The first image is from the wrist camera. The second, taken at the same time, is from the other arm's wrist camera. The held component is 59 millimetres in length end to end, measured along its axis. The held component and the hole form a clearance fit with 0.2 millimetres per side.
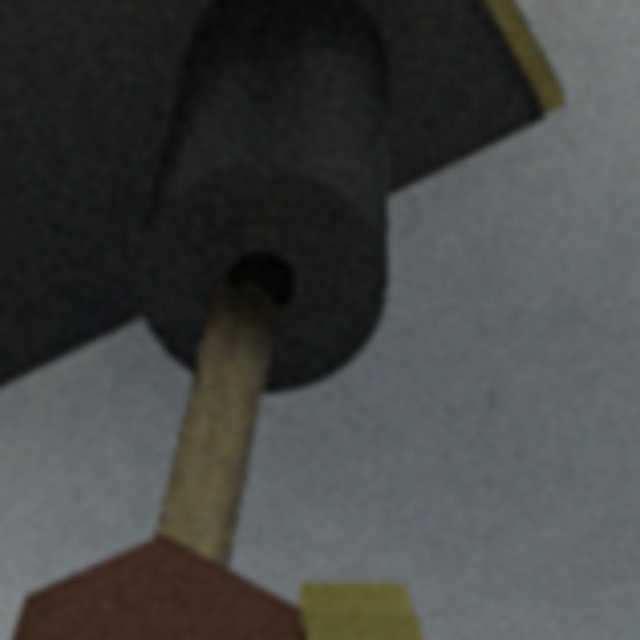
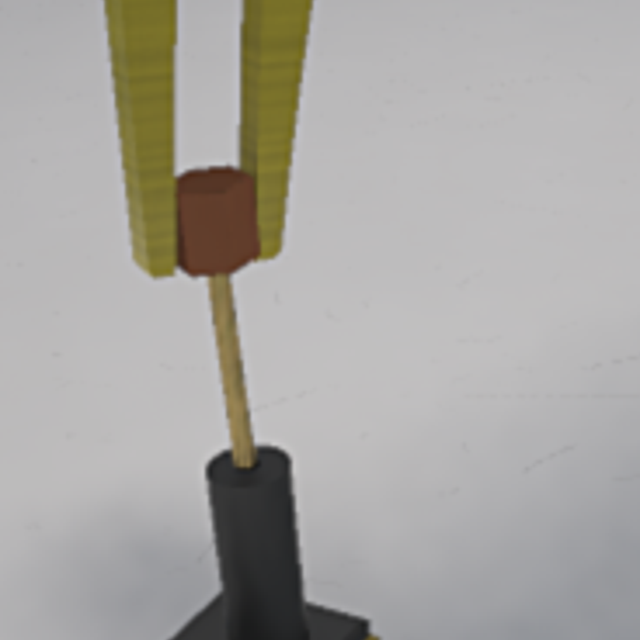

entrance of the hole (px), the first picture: (260, 282)
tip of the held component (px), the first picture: (243, 313)
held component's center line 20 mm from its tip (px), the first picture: (212, 453)
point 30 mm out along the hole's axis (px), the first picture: (234, 500)
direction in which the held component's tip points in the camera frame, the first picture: [0.13, -0.41, 0.90]
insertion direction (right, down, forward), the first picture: [0.09, -0.41, 0.91]
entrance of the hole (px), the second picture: (248, 465)
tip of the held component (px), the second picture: (245, 461)
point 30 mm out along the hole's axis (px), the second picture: (233, 328)
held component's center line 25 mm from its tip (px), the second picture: (228, 348)
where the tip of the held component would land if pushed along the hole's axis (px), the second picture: (246, 469)
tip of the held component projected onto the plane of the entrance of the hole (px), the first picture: (244, 301)

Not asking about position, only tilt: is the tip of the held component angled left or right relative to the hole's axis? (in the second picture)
right

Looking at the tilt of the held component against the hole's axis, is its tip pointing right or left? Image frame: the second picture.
right

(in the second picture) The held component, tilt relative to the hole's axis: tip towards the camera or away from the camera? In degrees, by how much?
away, 1 degree

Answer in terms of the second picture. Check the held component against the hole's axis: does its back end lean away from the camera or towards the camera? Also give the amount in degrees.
towards, 1 degree

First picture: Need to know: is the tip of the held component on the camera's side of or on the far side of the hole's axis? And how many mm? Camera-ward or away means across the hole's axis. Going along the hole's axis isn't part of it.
far side, 1.6 mm
